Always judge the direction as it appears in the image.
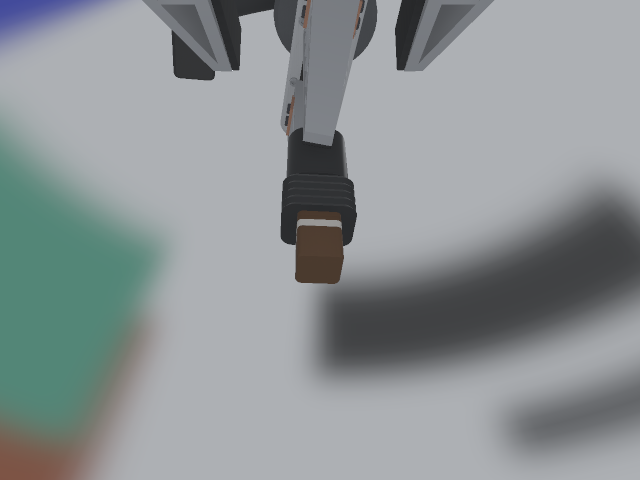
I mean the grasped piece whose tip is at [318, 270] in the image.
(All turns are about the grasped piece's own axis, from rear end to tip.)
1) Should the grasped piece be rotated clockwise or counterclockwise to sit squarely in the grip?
Clockwise
